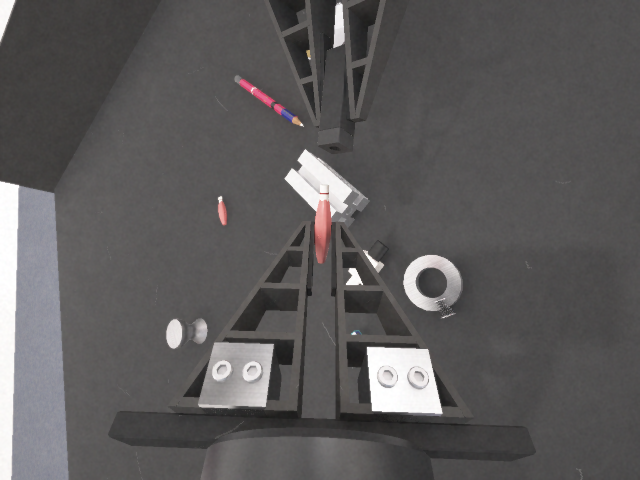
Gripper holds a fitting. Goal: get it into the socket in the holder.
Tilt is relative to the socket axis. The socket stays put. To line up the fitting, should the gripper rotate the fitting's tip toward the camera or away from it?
Rotate the tip 17° away from the camera.
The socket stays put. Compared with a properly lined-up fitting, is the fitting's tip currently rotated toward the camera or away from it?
The tip is rotated 17° toward the camera.
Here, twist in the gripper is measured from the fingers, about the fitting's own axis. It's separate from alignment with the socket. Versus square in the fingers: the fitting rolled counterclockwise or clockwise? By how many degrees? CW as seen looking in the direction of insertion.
Can't tell exactly from this view: somewhere between 1° counterclockwise and 43° counterclockwise. I'd look again from closer, or from another side.
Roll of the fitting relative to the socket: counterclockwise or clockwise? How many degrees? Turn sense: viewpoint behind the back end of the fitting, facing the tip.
Can't tell exactly from this view: somewhere between 46° clockwise and 4° clockwise. A closer look or another angle would help.
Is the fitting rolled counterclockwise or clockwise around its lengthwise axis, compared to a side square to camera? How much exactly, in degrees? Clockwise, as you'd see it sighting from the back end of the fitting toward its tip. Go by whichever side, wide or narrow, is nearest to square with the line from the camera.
Can't tell exactly from this view: probably between 3° clockwise and 39° counterclockwise. I'd look again from closer, or from another side.
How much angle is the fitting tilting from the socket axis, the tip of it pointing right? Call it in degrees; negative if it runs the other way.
-3
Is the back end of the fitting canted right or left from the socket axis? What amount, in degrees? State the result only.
3° right
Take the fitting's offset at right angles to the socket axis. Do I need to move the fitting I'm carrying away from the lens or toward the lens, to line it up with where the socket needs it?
I need to move it toward the lens.
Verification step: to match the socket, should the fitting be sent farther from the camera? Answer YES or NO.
NO
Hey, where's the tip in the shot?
x=324, y=184
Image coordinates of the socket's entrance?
x=335, y=148
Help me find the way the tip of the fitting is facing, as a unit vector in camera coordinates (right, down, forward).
[0.03, -0.97, -0.26]
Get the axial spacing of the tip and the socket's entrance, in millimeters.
13.6
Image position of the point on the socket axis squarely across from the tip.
x=332, y=181
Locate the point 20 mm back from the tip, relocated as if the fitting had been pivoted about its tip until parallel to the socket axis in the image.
x=320, y=231
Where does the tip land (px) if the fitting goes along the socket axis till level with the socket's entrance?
x=327, y=153
